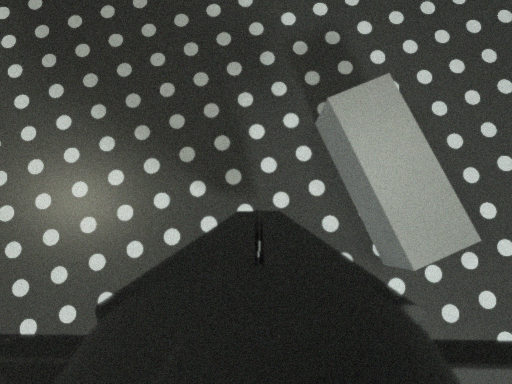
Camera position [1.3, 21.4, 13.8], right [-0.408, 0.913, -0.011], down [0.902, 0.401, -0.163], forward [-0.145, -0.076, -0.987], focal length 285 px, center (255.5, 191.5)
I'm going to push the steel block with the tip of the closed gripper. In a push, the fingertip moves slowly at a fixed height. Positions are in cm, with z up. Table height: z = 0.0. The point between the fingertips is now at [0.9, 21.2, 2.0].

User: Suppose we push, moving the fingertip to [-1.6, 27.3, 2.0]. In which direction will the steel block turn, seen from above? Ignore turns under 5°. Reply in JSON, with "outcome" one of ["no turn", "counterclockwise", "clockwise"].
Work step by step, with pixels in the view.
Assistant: The push goes from [259, 227] to [419, 231].
In the view, it goes mostly right.
The center of mass is at [386, 173]. Projected to the push's height, it's at [393, 170].
The push's line passes below the center of mass.
Pushing right, below the center of mass, turns it counterclockwise.
Answer: {"outcome": "counterclockwise"}

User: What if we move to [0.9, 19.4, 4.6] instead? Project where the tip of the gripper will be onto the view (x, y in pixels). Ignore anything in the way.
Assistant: [206, 200]

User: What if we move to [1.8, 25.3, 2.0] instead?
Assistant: [343, 290]

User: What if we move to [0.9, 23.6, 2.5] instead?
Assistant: [313, 251]

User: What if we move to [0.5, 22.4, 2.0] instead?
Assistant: [288, 231]

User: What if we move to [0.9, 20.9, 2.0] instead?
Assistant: [251, 224]

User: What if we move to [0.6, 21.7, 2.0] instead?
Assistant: [271, 226]
